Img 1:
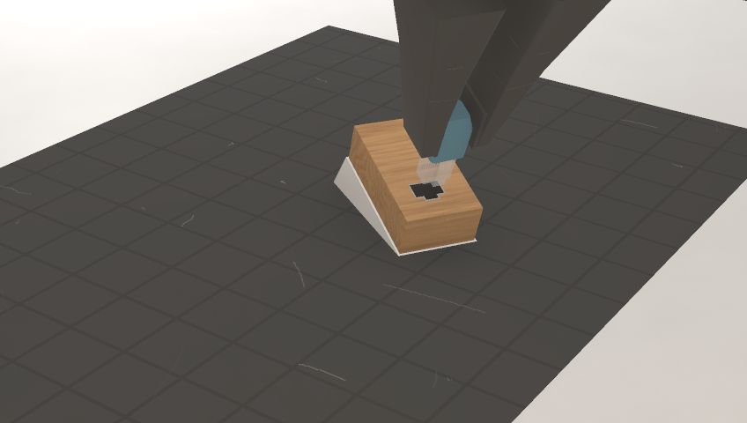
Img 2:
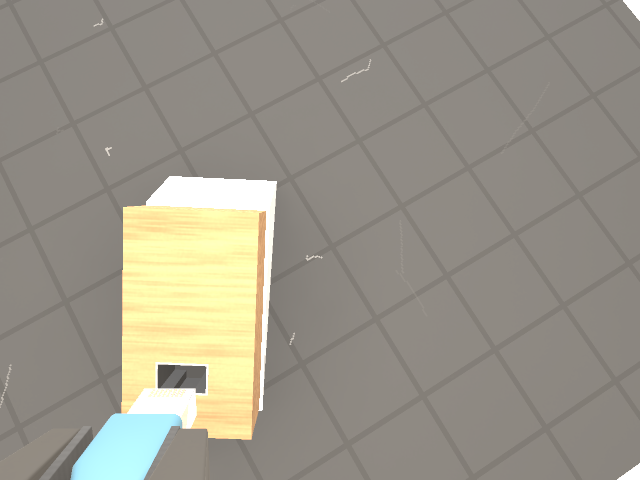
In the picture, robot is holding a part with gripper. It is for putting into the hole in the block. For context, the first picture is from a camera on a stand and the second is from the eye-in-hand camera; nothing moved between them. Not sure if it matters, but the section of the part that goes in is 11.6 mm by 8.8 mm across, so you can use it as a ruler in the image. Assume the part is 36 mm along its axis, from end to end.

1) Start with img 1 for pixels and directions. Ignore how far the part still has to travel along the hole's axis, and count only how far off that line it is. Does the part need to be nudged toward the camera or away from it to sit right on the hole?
Away from it

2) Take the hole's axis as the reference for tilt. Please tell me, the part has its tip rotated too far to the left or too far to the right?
Too far to the left.

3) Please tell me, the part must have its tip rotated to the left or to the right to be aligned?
To the right.

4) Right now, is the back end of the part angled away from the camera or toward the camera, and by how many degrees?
Toward the camera, 5 degrees

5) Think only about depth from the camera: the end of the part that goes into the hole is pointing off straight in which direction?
Away from the camera

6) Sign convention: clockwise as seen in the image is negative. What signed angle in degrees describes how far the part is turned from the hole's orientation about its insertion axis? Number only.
3

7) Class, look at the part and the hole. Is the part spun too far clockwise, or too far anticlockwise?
anticlockwise

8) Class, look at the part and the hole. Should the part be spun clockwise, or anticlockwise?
clockwise

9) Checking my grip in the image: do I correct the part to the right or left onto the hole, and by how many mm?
Left, 1.0 mm
